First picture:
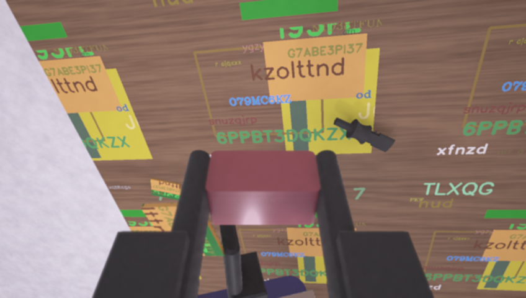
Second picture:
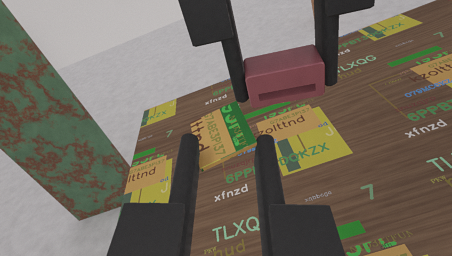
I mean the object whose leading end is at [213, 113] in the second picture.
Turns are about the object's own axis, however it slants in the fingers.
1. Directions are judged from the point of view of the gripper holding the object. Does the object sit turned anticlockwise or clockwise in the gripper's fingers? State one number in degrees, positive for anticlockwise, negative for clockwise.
23
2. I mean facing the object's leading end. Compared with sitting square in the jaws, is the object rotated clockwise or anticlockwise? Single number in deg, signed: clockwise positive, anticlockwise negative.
23
